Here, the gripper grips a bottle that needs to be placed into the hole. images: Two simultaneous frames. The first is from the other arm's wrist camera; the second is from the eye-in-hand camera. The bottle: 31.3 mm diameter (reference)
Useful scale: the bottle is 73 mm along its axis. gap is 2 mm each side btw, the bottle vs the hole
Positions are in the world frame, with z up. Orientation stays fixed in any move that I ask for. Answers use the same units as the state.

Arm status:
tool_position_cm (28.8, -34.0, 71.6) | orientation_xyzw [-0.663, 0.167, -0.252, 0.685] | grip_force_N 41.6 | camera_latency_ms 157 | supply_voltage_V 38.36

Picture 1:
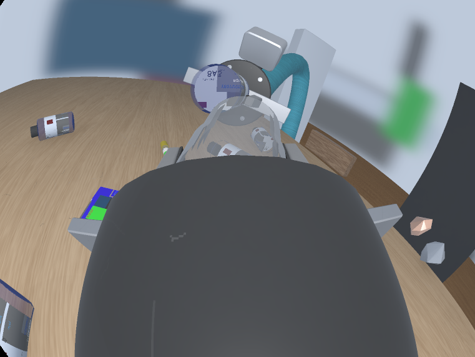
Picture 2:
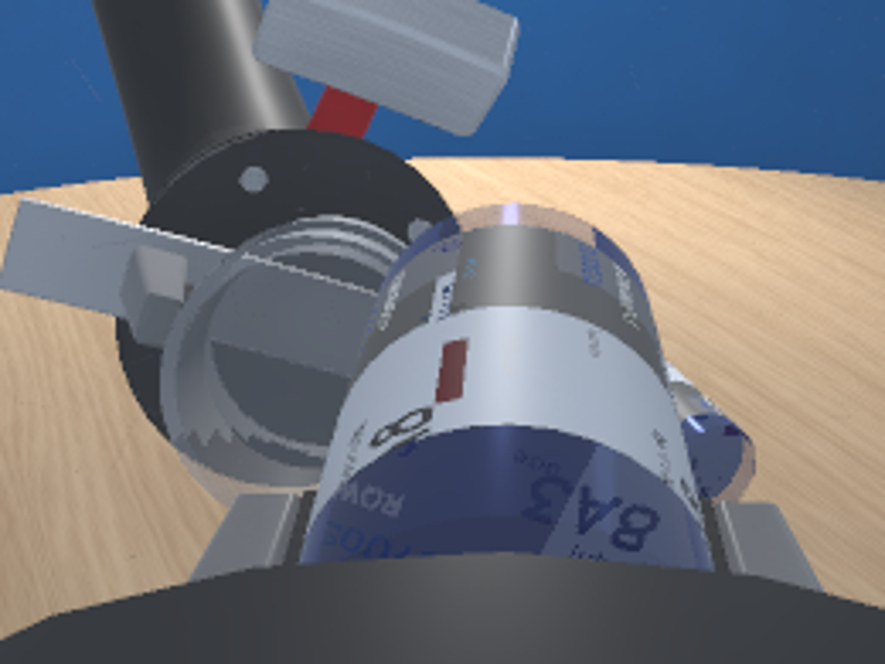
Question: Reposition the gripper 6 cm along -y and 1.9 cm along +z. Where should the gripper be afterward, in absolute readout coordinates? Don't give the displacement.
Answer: (28.8, -40.0, 73.5)
